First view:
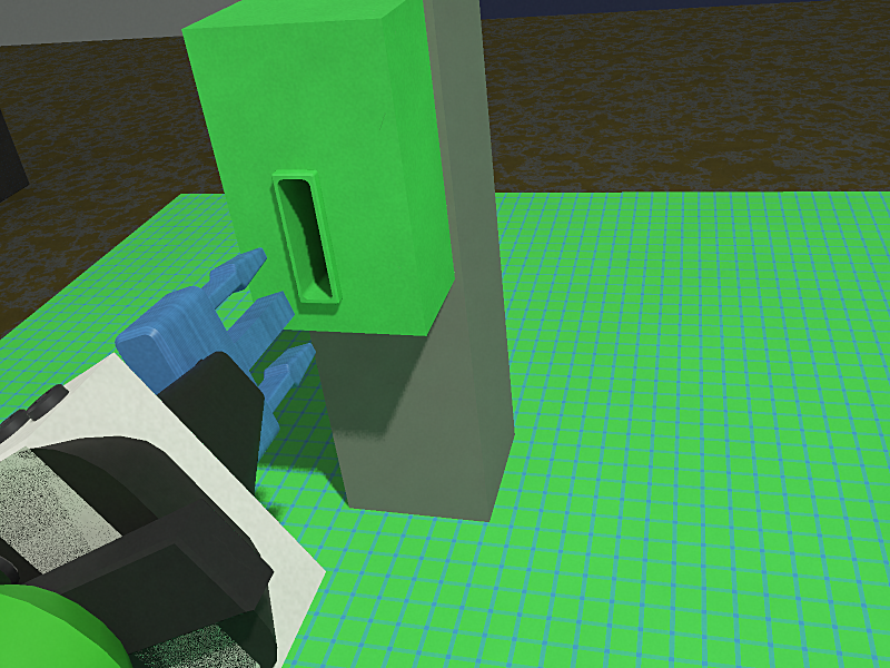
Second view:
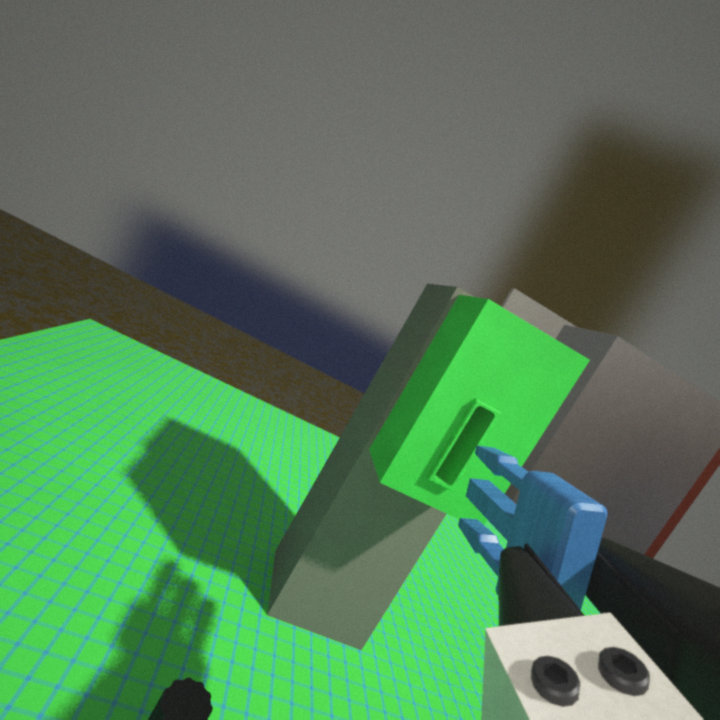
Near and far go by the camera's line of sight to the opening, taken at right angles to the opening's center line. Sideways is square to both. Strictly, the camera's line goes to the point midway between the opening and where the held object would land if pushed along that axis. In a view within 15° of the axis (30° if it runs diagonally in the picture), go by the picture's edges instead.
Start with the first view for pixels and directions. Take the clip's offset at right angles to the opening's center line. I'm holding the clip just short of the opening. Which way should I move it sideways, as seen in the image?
Left.

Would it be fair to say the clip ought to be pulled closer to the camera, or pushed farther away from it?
pulled

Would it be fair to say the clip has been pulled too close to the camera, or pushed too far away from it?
pushed

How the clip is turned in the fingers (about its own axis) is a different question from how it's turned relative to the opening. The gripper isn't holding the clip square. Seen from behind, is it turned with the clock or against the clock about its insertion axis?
It's turned with the clock.

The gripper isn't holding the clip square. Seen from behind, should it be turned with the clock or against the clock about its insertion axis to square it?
It should be turned against the clock.

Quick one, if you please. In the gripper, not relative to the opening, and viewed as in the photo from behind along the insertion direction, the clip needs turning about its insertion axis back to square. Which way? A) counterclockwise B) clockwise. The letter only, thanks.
A

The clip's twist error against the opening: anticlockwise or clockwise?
The twist error is anticlockwise.

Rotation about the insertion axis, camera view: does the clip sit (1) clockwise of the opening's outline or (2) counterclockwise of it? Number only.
2

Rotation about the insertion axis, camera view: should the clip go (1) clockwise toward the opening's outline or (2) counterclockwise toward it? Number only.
1

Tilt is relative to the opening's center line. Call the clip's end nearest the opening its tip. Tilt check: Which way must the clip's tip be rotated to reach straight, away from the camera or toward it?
The tip must be rotated 5° toward the camera.

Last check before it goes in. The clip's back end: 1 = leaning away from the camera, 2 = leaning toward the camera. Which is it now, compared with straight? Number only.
2
